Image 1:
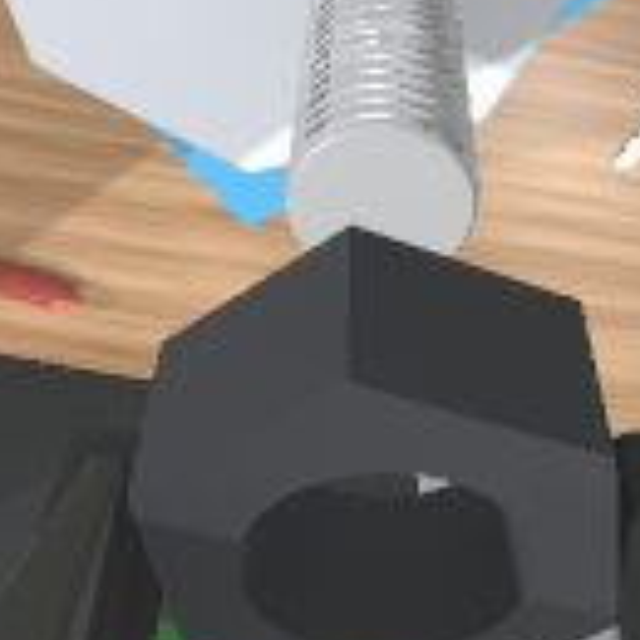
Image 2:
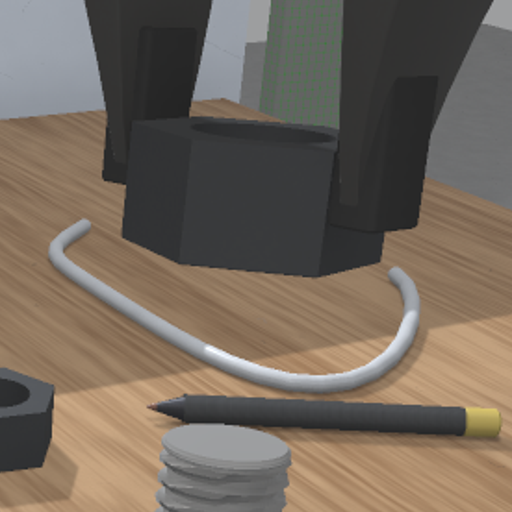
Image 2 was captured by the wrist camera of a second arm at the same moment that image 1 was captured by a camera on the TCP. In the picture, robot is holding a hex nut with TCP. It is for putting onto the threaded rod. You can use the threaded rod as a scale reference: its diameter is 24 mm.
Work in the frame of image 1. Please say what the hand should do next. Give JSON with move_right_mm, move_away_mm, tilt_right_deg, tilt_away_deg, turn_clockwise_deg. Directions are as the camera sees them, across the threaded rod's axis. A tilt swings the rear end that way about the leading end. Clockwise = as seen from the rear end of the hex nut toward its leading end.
{"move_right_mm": -0.2, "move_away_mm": -0.1, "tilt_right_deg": 0, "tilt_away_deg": 0, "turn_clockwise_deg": 0}
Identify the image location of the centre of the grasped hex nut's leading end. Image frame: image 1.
[383, 410]
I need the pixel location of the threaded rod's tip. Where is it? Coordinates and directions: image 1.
[382, 208]
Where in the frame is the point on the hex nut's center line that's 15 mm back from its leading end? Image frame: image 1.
[384, 526]
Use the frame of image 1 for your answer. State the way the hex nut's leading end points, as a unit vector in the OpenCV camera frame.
[-0.01, -0.42, 0.91]
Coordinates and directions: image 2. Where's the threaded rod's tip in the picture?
[226, 441]
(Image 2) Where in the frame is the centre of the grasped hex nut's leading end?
[248, 250]
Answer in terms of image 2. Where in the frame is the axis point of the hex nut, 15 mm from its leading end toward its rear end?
[259, 164]
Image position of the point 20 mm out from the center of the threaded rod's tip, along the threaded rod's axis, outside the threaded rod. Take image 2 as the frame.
[238, 334]
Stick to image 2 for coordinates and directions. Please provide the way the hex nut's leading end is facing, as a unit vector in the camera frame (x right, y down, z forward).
[-0.06, 0.96, 0.28]
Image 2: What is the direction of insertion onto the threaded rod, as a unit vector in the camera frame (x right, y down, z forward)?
[-0.05, 0.96, 0.28]
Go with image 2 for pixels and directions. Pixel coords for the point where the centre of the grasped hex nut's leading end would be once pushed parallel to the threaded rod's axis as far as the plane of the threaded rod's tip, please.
[227, 442]
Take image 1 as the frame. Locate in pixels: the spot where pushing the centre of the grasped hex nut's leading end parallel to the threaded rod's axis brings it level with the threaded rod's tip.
[384, 209]
